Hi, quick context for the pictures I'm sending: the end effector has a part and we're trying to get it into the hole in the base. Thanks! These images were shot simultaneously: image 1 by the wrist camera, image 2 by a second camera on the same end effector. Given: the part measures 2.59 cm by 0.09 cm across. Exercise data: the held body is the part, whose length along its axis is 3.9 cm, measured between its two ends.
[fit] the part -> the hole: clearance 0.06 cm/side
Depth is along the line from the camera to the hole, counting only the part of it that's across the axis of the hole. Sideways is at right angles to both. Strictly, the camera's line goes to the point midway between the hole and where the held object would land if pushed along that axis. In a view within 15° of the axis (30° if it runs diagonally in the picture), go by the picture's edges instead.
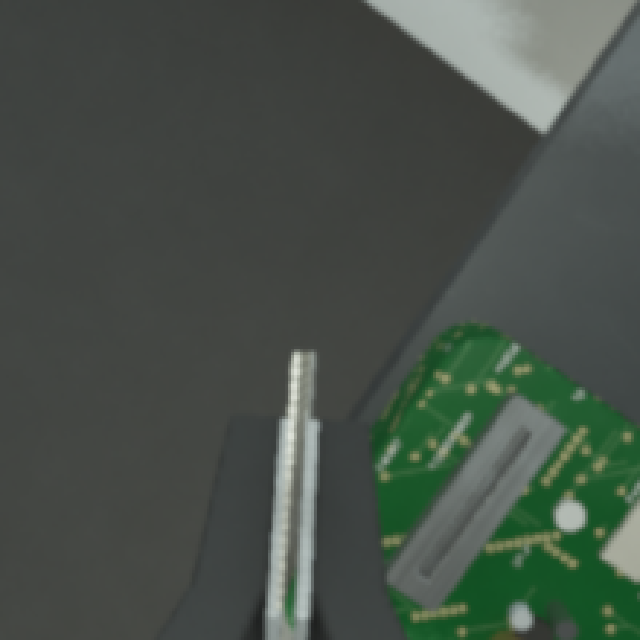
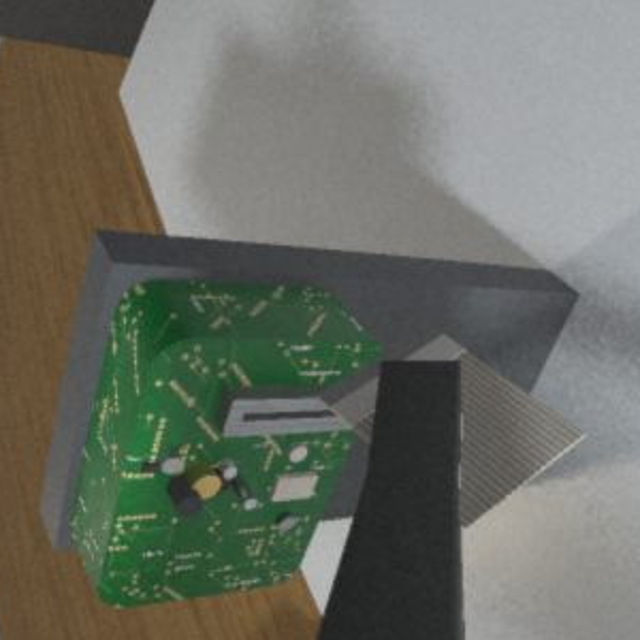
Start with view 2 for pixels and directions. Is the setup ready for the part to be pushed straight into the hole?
No. Swing the part's rear end 8° to the left, pivoting on its leading end. Roll it 31° clockwise, as seen from its rear end. Move the part 18 mm to the left and 21 mm away from the viewer. Then slide it straight in.
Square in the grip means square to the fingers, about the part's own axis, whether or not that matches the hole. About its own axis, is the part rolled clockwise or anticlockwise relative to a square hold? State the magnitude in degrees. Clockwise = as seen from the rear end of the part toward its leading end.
0°
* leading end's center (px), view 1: [306, 448]
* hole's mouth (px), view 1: [474, 505]
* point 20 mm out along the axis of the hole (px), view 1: [491, 544]
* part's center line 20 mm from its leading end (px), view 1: [298, 463]
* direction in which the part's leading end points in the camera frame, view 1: [0.05, 0.02, 1.00]
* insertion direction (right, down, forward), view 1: [0.03, -0.11, 0.99]
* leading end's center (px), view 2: [375, 360]
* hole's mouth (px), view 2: [299, 415]
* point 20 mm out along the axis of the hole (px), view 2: [345, 477]
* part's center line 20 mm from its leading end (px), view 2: [449, 418]
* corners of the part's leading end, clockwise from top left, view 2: [318, 394], [428, 324], [429, 328], [319, 397]
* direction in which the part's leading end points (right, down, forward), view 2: [-0.65, -0.44, 0.62]
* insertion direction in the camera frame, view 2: [-0.55, -0.52, 0.66]
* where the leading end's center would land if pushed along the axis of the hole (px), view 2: [326, 305]
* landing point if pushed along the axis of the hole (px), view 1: [309, 421]
